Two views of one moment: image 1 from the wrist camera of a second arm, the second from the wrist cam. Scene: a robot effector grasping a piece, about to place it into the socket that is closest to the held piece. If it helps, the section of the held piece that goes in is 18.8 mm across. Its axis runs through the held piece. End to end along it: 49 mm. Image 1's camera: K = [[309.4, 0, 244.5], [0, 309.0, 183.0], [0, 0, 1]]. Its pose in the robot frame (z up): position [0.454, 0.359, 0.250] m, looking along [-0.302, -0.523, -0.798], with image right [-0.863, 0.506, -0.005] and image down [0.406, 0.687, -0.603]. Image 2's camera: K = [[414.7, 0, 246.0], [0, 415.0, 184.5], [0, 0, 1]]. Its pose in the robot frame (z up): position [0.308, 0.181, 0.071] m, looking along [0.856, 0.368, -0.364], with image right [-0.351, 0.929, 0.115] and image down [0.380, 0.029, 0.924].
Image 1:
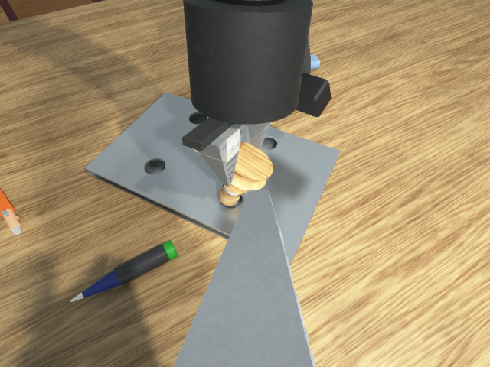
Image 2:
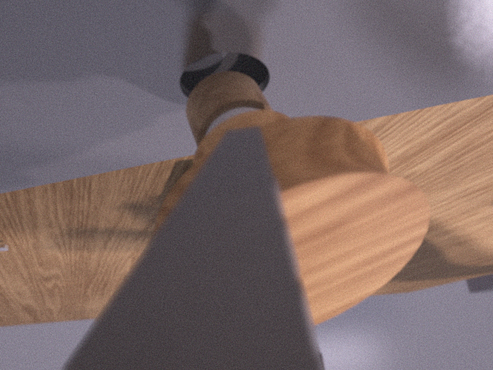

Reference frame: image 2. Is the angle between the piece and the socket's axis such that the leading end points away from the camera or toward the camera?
Away

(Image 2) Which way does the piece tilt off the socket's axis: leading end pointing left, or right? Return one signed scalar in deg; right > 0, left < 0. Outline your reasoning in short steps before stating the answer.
Leading end at (223, 104)
30 mm back along its center line: (265, 191)
If it were straight, that would be at (236, 223)
The difference has a component of 30.7 px right
At about 4.89 px/mm, that's 30.7 / 4.89 = 6.3 mm
Its rear end leans asin(6.3 / 30) = 12° that way, so its leading end points left
Final answer: -12

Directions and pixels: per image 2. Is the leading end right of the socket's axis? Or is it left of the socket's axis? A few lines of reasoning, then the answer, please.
Leading end at (223, 104), socket at (225, 82)
Gap along the axis ≈ 3.8 mm
Pushed straight in, it lands at (221, 91)
Its miss has a component of 4.3 px left
Scale that way ≈ 4.16 px/mm
Offset = 4.3 / 4.16 = 1.0 mm
Final answer: Left

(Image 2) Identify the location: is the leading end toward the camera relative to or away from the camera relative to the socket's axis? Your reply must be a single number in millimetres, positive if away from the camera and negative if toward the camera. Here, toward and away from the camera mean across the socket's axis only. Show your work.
Image 2: leading end at (223, 104), socket at (225, 82)
Image 1: leading end at (227, 198), socket at (231, 198)
Let g be the gap along the axis, d the offset away from image 2's camera, and s the offset to the right in image 2
s ≈ -1.0 mm
In image 2 it looks 5.1 mm out along the axis: 0.81 g + 0.58 d = 5.1
In image 1 it looks 0.7 mm out along the axis: 0.56 g - 0.6 d - 0.56 s = 0.7
Solving: g = 3.9 mm, d = 3.4 mm
Final answer: 3.4
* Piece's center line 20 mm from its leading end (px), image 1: (235, 183)
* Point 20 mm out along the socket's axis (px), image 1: (230, 185)
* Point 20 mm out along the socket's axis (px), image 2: (233, 158)
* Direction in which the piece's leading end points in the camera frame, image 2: [-0.31, -0.69, 0.66]
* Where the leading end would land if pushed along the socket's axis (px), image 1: (227, 200)
